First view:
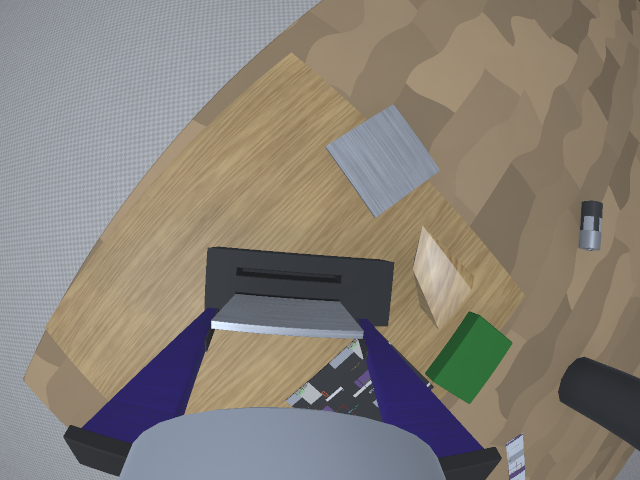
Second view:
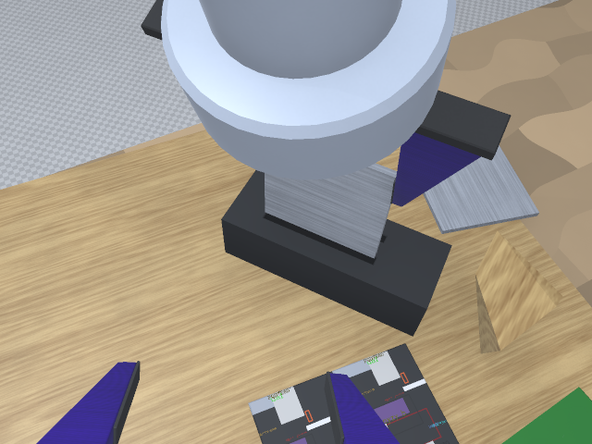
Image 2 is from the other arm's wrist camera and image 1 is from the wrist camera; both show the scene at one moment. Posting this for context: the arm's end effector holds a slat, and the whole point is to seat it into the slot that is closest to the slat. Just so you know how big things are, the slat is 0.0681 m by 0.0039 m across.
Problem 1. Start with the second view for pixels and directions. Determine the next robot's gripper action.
It's lined up and straight, so push it straight in.
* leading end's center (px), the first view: x=287, y=301
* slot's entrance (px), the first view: x=287, y=300
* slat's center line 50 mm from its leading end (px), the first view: x=287, y=320
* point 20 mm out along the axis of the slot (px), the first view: x=287, y=306
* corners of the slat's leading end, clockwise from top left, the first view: x=235, y=293, x=339, y=301, x=339, y=307, x=235, y=299
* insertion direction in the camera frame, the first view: [-0.10, 0.02, 0.99]
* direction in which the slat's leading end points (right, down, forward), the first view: [-0.10, 0.02, 0.99]
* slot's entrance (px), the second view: x=318, y=237
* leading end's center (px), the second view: x=319, y=232
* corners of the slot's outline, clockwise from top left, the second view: x=267, y=211, x=376, y=257, x=373, y=264, x=263, y=217
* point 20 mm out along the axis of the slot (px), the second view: x=321, y=216
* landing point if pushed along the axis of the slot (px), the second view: x=319, y=236
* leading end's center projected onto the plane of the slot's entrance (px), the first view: x=287, y=299
